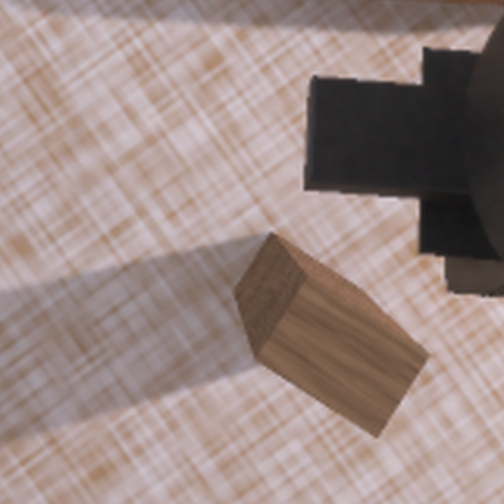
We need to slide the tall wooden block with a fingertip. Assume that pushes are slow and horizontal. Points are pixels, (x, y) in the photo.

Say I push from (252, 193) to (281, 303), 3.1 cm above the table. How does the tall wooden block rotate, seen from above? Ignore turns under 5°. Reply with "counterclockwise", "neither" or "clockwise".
counterclockwise
